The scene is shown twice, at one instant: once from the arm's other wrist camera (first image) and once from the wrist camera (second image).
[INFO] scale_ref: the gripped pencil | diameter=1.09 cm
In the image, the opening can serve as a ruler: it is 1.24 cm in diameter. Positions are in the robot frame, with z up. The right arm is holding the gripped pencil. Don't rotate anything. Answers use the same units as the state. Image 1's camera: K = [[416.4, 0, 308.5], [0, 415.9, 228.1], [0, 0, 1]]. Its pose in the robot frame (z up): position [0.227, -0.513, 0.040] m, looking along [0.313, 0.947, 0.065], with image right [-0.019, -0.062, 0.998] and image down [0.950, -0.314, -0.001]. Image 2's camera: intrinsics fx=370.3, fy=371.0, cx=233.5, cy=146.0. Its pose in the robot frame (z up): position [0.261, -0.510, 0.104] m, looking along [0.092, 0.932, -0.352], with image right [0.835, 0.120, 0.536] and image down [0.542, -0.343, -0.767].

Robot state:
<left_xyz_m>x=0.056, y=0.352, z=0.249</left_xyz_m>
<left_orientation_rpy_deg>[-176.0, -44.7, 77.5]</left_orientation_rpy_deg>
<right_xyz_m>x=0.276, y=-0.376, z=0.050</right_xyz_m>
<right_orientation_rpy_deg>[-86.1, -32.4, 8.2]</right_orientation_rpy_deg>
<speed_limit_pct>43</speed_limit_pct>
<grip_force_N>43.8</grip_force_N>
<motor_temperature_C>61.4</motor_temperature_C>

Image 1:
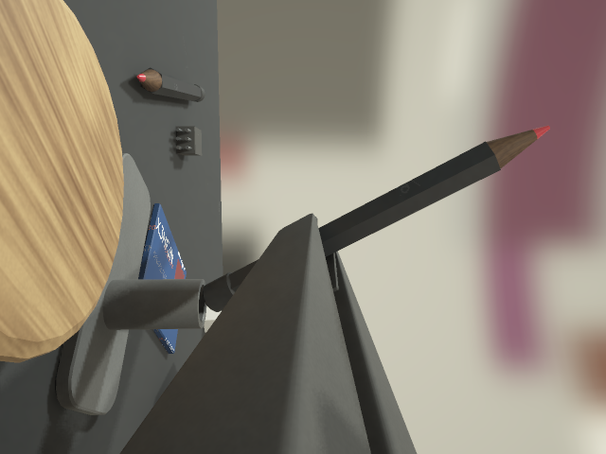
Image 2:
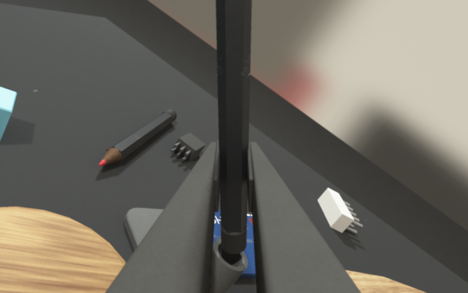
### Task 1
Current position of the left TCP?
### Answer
x=0.056, y=0.352, z=0.249
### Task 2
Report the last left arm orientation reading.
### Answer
[-176.0, -44.7, 77.5]
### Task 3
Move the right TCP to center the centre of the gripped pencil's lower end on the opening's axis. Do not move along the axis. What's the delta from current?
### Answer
x=0.001, y=-0.002, z=0.000
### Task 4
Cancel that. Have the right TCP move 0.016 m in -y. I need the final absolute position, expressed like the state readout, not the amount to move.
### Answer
x=0.276, y=-0.392, z=0.050
